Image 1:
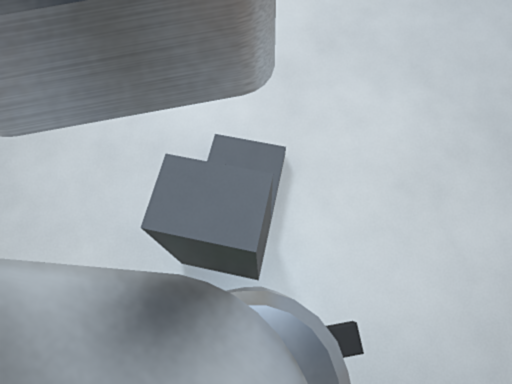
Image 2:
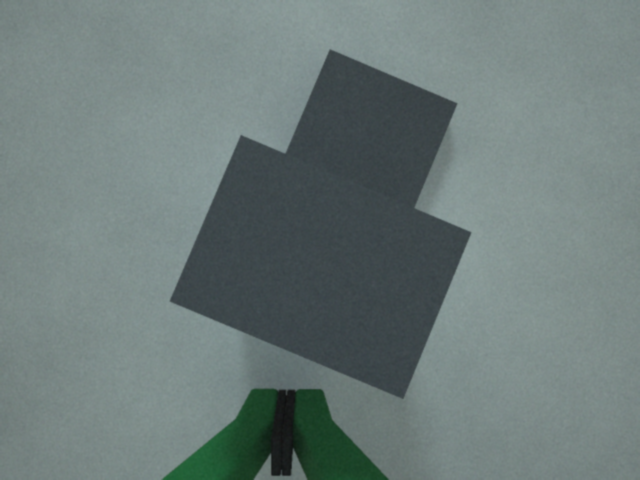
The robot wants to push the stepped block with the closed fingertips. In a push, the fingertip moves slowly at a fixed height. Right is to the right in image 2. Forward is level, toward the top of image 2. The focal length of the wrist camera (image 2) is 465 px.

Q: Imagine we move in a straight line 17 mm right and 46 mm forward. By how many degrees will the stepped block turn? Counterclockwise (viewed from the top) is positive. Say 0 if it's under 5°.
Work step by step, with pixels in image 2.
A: The push goes from (286, 404) to (340, 256).
In image 2, it goes mostly up.
The center of mass is at (327, 238).
The push's line passes right of the center of mass.
Pushing up, right of the center of mass, turns it counterclockwise.
Answer: 24

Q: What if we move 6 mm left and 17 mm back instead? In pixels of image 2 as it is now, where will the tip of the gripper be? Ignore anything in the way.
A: (267, 459)

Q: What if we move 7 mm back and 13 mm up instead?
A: (283, 445)

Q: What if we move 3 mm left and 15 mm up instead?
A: (272, 422)

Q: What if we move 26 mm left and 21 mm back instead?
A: (204, 474)
